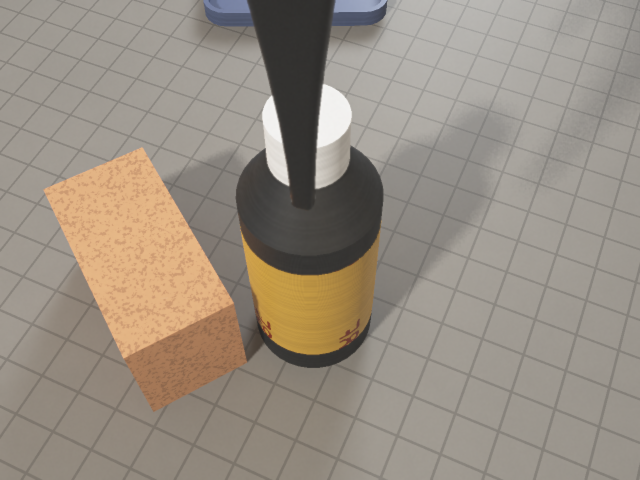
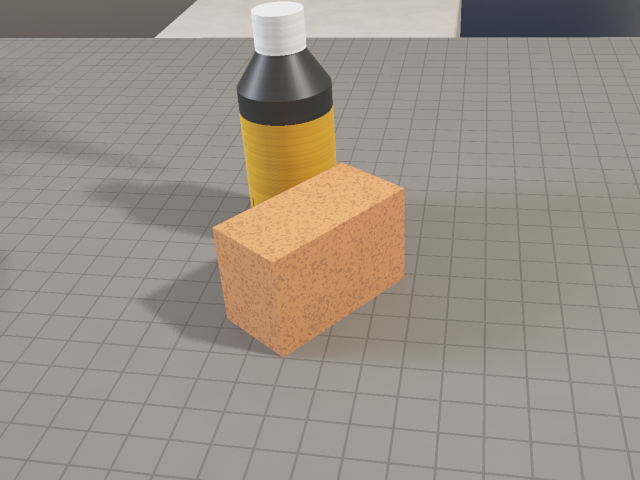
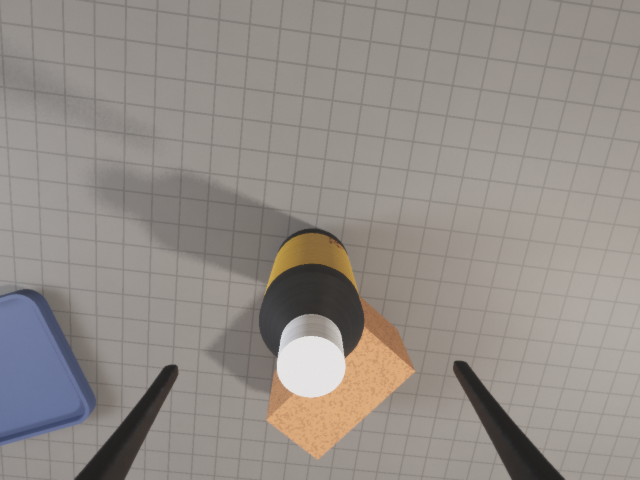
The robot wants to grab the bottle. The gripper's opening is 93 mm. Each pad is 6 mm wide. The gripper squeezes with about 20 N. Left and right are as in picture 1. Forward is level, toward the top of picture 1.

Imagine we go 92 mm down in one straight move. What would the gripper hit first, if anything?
Nothing
